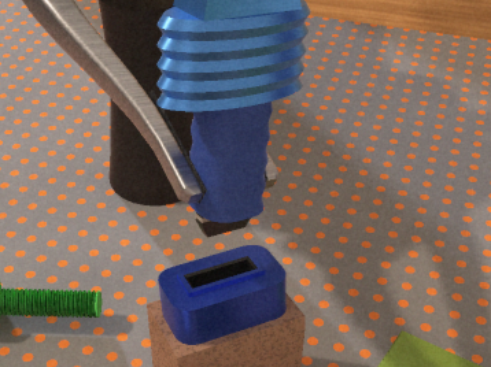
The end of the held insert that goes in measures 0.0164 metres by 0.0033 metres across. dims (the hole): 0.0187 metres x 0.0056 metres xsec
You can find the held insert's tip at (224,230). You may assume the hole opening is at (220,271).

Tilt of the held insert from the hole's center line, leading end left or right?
left

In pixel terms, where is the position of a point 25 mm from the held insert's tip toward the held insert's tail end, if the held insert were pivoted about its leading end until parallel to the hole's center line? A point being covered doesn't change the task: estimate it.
(218,148)

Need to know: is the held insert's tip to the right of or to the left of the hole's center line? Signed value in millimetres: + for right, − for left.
2

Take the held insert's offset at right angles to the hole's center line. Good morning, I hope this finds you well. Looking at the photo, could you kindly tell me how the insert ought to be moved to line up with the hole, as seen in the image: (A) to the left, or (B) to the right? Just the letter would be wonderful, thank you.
A

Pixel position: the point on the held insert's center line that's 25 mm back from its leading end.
(229,146)

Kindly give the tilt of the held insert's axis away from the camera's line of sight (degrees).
59.5

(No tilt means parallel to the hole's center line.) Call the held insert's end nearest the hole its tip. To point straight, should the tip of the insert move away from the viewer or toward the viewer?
away

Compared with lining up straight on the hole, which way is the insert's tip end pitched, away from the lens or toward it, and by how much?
Toward the lens, 3.1°

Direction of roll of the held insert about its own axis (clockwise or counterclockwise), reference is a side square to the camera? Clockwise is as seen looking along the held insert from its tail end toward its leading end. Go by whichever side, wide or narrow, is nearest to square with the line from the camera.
counterclockwise

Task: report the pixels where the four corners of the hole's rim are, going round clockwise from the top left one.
(186,275), (246,257), (255,267), (193,286)

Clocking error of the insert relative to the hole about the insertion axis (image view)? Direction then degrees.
CCW 8.6 deg

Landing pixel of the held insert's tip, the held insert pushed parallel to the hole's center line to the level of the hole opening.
(227,270)

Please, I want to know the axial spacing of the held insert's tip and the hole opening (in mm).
14

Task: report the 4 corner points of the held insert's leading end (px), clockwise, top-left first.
(203,233), (240,223), (245,227), (207,237)
